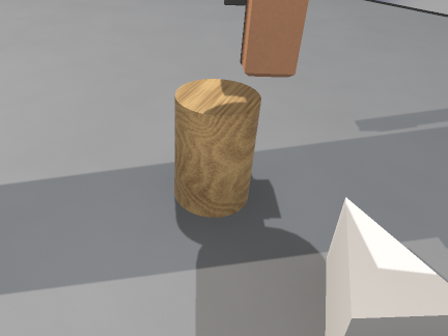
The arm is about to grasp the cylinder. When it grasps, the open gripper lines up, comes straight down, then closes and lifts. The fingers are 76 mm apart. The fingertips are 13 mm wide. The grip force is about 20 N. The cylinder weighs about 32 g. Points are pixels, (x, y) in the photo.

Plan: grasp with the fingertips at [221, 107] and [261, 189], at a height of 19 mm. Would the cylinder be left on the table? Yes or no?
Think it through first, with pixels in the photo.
Way in: clear.
The fingers overlap it by 33 mm from their tips.
They only catch its edge, so the first finger pushes it aside.
Answer: Yes
